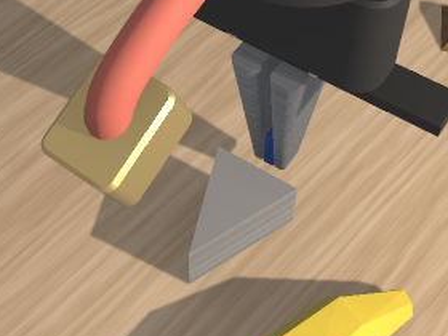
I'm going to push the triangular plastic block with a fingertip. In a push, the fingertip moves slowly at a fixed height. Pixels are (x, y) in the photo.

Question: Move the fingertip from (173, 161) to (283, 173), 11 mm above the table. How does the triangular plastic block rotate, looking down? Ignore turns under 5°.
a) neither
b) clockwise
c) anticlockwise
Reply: b
